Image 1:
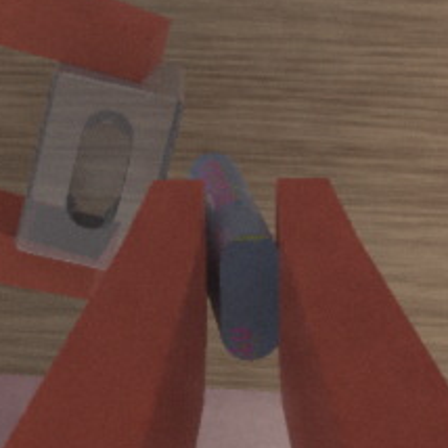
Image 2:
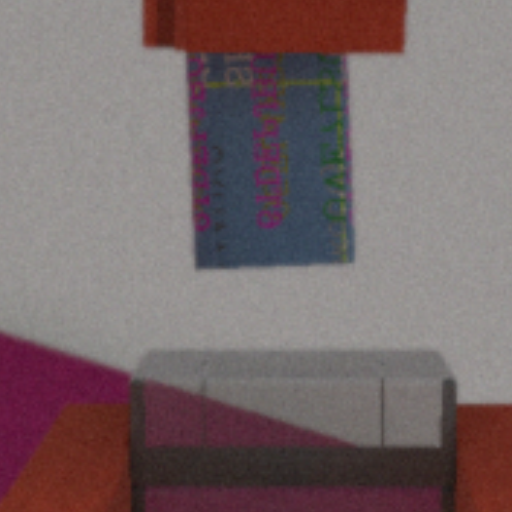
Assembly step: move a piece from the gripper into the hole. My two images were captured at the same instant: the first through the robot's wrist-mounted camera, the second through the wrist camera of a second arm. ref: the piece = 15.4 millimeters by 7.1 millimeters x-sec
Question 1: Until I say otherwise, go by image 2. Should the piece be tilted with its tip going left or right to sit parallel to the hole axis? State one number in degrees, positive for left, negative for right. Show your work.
Tip at (275,266)
10 mm back along its center line: (271,159)
If it were straight, that would be at (275,159)
The difference has a component of 4.2 px left
At about 10.65 px/mm, that's 4.2 / 10.65 = 0.4 mm
Its rear end leans asin(0.4 / 10) = 2° that way, so its tip points right
So: 2
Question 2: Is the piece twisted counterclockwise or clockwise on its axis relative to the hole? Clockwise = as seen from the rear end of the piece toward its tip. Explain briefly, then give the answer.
Across its tip, its midline runs from (196,270) to (352,263)
Matched to the hole, that would run from (194,269) to (356,263)
So it's rolled about 15° counterclockwise
So: Counterclockwise
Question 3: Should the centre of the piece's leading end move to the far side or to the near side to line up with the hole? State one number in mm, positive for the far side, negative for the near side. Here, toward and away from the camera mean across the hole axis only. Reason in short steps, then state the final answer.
Image 2: tip at (275,266), hole at (293,363)
Image 1: tip at (214,206), hole at (98,176)
Let g be the gap along the axis, d the offset away from image 2's camera, and s the offset to the right in image 2
s ≈ -1.6 mm
In image 2 it looks 9.1 mm out along the axis: 0.99 g + 0.14 d = 9.1
In image 1 it looks 16.5 mm across the axis (right is positive): 1.0 d - 0.03 s = 16.5
Solving: g = 6.9 mm, d = 16.5 mm
So: -16.5
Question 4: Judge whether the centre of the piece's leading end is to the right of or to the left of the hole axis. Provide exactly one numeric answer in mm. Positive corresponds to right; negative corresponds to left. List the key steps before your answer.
Tip at (275,266), hole at (293,363)
Gap along the axis ≈ 6.9 mm
Pushed straight in, it lands at (275,339)
Its miss has a component of 17.5 px left
Scale that way ≈ 11.01 px/mm
Offset = 17.5 / 11.01 = 1.6 mm
So: -1.6
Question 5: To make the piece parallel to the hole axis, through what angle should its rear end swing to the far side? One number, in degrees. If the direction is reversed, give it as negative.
-5
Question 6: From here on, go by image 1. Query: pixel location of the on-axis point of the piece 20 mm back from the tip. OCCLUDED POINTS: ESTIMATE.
(233,252)
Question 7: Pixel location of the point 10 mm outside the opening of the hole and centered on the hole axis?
(94,197)
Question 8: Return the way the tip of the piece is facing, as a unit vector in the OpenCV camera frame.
[-0.12, -0.24, 0.96]
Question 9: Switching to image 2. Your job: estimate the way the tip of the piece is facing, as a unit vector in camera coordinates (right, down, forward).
[0.04, 1.00, 0.05]
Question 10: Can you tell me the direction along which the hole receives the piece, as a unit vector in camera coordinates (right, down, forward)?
[0.00, 0.99, 0.14]
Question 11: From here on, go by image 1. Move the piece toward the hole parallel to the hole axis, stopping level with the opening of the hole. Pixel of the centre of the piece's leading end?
(213,192)
